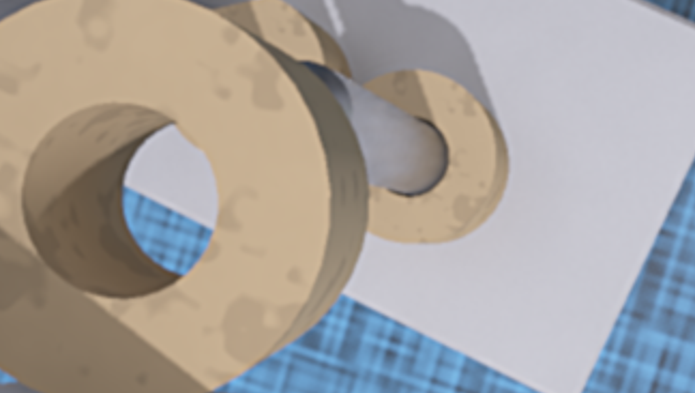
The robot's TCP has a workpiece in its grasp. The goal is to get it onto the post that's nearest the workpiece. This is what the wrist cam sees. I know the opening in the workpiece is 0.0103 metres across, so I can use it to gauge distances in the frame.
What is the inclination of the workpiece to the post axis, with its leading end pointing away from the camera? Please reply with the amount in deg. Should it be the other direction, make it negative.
7
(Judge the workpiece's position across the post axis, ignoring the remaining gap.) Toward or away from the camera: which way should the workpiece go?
Away from the camera
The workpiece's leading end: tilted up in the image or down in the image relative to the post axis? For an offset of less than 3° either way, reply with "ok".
ok
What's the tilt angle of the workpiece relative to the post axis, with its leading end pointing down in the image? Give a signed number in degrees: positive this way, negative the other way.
-2
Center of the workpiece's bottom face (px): (201, 198)
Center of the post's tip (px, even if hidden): (295, 111)
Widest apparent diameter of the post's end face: 79 px
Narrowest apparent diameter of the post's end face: 75 px
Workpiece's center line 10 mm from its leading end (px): (144, 200)
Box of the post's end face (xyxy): [257, 72, 333, 150]
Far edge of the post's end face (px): (258, 102)
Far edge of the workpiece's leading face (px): (37, 157)
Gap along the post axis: 20.8 mm
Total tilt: 7°
